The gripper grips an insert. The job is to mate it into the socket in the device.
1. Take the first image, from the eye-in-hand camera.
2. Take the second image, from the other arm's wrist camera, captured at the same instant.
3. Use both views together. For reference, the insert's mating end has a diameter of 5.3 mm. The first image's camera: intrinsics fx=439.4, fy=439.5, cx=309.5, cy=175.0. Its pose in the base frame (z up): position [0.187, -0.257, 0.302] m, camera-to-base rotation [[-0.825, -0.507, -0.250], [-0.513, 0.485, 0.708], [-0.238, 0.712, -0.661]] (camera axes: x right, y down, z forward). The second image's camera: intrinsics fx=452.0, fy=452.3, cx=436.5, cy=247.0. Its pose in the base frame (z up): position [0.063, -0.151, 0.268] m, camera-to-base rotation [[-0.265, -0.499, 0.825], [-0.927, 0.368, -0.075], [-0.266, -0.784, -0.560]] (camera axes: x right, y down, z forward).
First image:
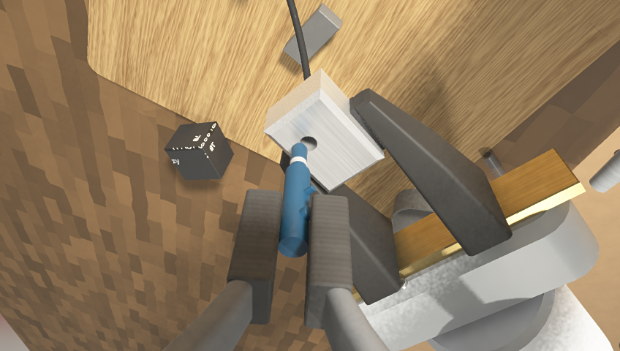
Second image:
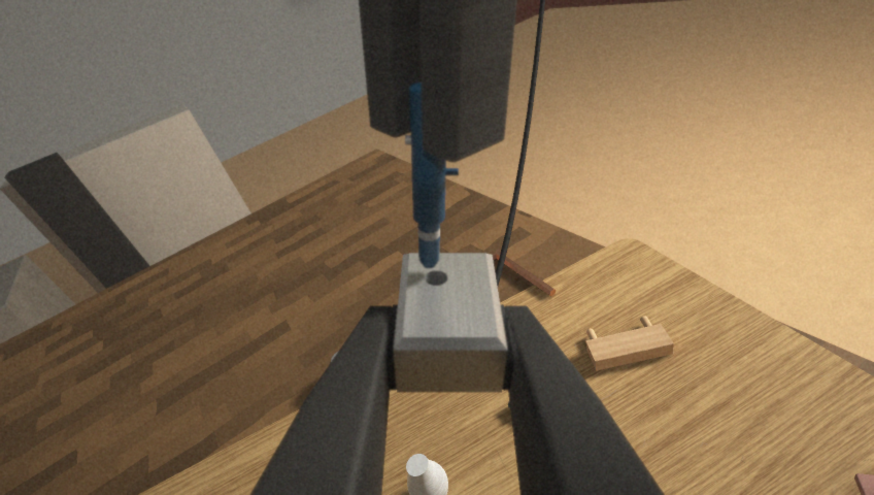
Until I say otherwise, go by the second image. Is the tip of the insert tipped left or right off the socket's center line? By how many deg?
0°
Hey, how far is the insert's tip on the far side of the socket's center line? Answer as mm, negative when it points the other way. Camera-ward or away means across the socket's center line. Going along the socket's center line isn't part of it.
+2.3
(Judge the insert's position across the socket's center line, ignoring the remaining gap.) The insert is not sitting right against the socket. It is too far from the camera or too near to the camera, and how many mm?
Too far from the camera, by 2.3 mm.
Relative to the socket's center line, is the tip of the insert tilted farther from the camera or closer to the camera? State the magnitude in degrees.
0°
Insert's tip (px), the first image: x=299, y=146
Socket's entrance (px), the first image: x=308, y=143
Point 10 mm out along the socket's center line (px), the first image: x=307, y=161
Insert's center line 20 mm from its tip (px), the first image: x=297, y=184
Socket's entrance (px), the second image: x=436, y=277
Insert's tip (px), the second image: x=429, y=264
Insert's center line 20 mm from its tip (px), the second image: x=428, y=197
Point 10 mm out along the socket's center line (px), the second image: x=436, y=246
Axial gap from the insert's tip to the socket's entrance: 2.6 mm
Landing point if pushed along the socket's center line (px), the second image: x=429, y=272
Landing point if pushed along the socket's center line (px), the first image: x=299, y=142
